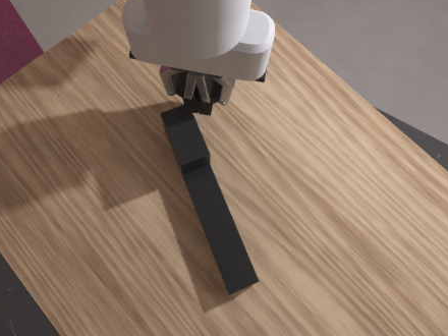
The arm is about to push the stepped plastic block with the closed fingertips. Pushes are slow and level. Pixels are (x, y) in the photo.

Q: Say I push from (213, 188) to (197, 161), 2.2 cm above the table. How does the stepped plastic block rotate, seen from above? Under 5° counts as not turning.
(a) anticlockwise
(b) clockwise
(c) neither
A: c
